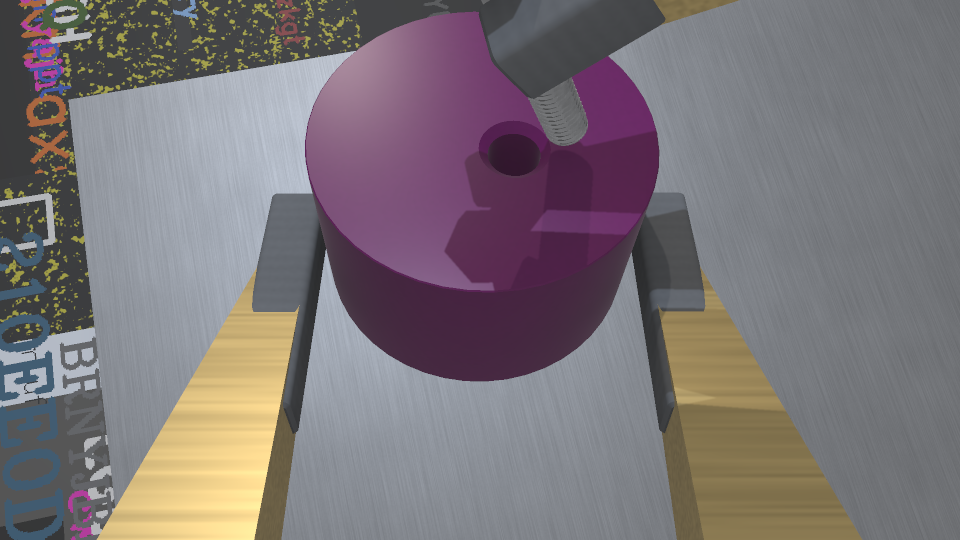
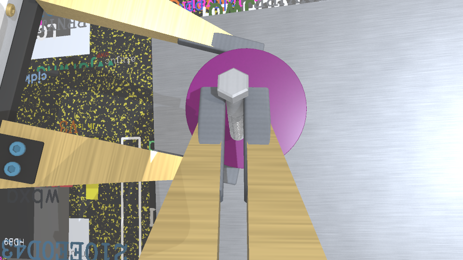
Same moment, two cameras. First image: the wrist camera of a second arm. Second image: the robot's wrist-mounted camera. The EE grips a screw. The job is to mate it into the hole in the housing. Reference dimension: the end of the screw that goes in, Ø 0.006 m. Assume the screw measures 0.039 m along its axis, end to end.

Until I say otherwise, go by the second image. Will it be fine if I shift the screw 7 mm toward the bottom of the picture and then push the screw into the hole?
Not yet. That move goes the wrong way. Tilt the screw's back end 3° to the right and 21° toward the bottom of the picture, pivoting on its leading end. Shift the screw 7 mm toward the top of the picture. Then guide it straight in.
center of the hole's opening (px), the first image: [514, 148]
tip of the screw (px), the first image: [567, 127]
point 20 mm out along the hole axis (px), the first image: [526, 41]
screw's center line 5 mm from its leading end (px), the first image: [558, 107]
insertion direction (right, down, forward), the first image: [-0.03, 0.50, 0.86]
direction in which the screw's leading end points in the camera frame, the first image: [0.32, 0.37, 0.87]
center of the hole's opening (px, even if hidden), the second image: [238, 117]
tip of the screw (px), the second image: [237, 133]
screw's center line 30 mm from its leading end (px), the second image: [234, 96]
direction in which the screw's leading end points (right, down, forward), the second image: [0.05, 0.42, 0.91]
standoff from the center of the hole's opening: 4 mm
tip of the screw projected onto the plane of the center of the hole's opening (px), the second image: [237, 134]
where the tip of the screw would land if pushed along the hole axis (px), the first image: [564, 144]
